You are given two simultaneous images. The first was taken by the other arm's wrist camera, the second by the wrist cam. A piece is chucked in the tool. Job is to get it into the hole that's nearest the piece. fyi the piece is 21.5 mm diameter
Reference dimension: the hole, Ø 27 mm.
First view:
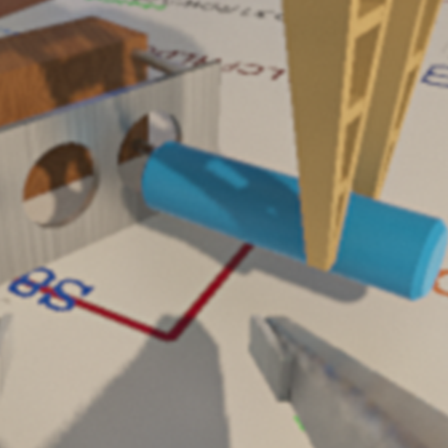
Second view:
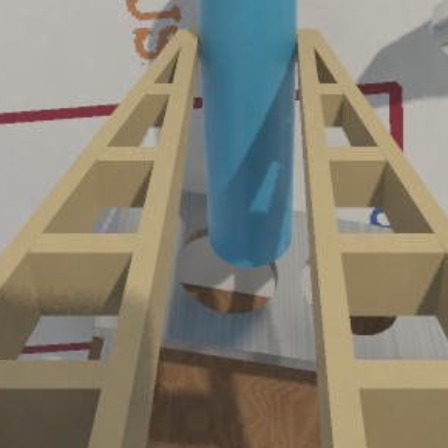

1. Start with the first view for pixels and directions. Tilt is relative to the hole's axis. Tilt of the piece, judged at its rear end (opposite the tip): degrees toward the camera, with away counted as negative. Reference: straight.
-10°
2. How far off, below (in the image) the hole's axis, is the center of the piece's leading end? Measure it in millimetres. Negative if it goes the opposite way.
5
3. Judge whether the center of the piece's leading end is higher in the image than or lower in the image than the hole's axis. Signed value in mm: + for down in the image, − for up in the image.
5
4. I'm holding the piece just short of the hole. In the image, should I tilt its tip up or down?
Up
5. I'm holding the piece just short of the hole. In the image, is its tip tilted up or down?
Down
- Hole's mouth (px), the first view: (150, 152)
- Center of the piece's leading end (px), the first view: (158, 173)
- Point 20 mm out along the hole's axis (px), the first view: (194, 174)
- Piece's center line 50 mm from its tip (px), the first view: (310, 222)
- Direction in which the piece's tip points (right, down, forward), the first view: [-0.80, -0.29, 0.53]
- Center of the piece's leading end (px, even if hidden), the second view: (250, 238)
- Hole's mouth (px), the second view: (227, 267)
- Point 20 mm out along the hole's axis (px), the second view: (244, 210)
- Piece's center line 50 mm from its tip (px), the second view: (248, 78)
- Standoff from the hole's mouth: 8 mm
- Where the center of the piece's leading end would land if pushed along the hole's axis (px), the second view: (243, 261)
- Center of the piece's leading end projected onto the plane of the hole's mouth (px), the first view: (140, 163)
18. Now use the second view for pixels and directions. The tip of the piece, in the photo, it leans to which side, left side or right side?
right
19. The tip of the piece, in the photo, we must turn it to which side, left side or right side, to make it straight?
left
